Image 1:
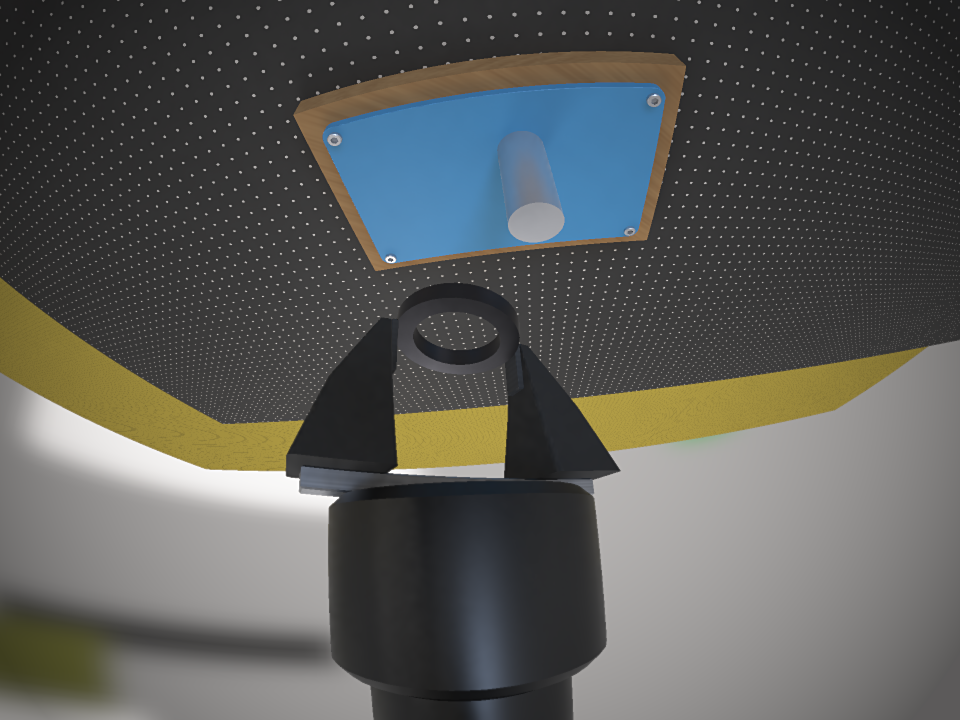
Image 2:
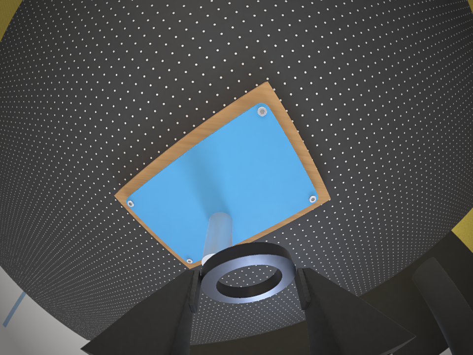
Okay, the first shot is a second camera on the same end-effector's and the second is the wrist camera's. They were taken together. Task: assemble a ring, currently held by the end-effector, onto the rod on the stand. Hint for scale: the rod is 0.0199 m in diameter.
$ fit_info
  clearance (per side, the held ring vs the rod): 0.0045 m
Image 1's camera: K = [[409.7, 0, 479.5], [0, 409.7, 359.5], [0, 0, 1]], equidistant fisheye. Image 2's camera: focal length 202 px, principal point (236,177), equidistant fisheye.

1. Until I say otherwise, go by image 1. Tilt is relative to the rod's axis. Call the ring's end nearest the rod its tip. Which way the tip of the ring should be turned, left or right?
It should be turned to the left.
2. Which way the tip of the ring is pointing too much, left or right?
It points too much to the right.
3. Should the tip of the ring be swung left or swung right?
It should be swung left.
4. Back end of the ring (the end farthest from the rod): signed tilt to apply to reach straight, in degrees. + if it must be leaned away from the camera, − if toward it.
8°
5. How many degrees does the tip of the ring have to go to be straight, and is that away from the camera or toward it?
8°, toward the camera
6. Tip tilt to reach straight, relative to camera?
8° toward the camera.
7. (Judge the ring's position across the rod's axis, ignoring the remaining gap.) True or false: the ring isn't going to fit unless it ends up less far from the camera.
True
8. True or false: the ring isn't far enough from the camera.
False
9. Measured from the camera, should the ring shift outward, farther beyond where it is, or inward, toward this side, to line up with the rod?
Inward
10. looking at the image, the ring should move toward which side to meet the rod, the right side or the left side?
the right side
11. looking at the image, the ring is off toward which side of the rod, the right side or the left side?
the left side
